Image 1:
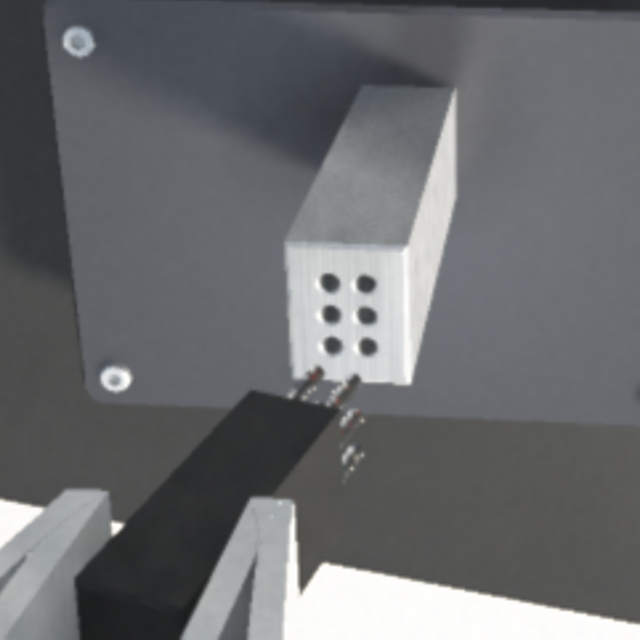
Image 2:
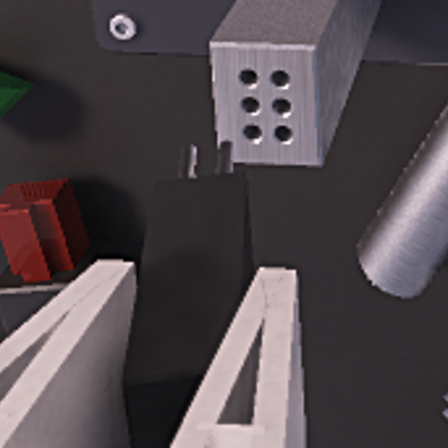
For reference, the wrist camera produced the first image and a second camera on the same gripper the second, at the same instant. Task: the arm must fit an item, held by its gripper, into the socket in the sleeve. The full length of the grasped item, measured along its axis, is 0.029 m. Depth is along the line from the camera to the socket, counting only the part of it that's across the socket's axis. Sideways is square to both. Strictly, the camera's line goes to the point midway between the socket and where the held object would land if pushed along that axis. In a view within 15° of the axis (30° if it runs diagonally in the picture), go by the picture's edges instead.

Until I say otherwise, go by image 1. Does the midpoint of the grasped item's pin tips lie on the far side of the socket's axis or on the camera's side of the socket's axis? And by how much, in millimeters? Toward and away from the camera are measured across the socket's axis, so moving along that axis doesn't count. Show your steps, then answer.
Image 1: tip at [337, 411], socket at [347, 316]
Image 2: tip at [210, 177], socket at [266, 107]
Let g be the gap along the axis, d the offset away from image 1's camera, and s the offset to the right in image 1
s ≈ 1.9 mm
In image 1 it looks 7.7 mm out along the axis: 0.57 g + 0.82 d - 0.01 s = 7.7
In image 2 it looks 8.1 mm out along the axis: 0.59 g - 0.8 d + 0.11 s = 8.1
Solving: g = 13.5 mm, d = 0.1 mm
So: Far side, 0.1 mm

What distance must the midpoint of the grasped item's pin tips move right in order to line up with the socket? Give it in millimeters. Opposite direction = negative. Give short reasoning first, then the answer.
Tip at [337, 411], socket at [347, 316]
Gap along the axis ≈ 13.6 mm
Pushed straight in, it lands at [366, 322]
Its miss has a component of 19.4 px right
Scale that way ≈ 10.29 px/mm
Offset = 19.4 / 10.29 = 1.9 mm
So: -1.9

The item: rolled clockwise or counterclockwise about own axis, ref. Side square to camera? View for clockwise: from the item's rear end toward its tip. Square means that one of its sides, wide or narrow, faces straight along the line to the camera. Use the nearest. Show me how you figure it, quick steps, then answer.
Across its tip, its midline runs from [313, 406] to [360, 416]
Square to the camera, that would run from [317, 394] to [356, 428]
So it's rolled about 34° counterclockwise
So: Counterclockwise

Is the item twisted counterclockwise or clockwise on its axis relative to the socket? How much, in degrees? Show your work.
Across its tip, its midline runs from [313, 406] to [360, 416]
Matched to the socket, that would run from [313, 406] to [360, 416]
So it's rolled about 0°
So: 0°

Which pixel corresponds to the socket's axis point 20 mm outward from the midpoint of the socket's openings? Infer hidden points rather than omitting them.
[298, 454]

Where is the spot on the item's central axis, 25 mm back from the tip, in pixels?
[167, 625]

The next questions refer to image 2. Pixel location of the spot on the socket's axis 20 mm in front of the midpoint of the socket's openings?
[207, 227]

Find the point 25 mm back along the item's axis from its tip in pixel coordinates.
[191, 389]

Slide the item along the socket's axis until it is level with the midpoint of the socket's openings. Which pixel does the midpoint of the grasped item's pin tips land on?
[249, 101]
